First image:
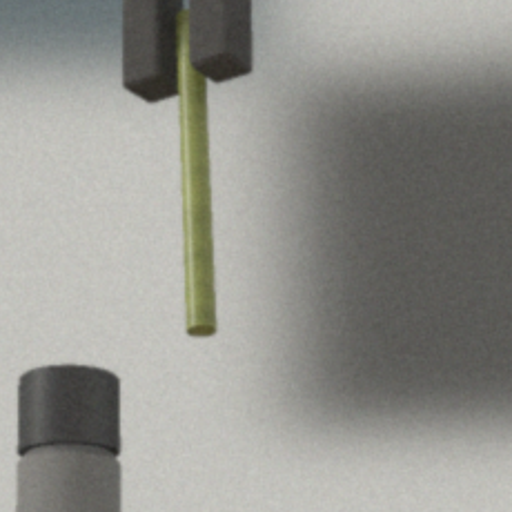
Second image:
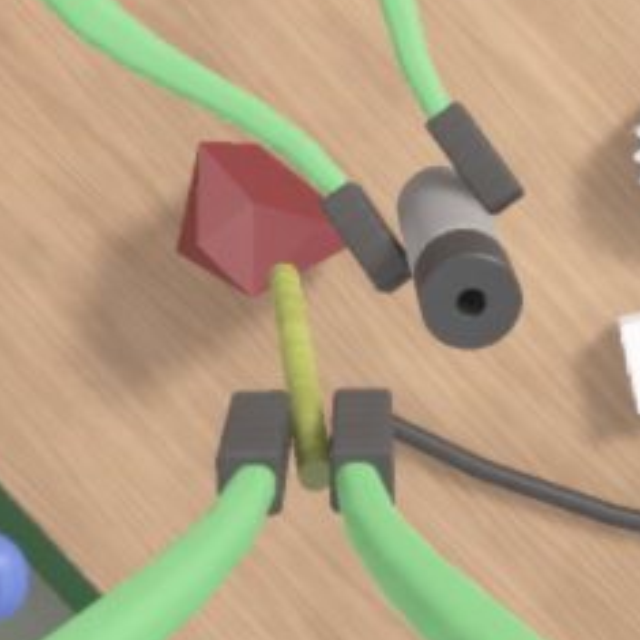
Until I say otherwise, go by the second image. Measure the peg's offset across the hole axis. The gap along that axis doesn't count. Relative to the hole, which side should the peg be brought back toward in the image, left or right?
Right
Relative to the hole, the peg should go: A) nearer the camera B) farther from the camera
B
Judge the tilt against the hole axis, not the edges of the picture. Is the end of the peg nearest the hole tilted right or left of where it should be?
left
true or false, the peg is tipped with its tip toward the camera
true
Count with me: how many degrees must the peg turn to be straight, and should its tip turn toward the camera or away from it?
5 degrees, away from the camera.
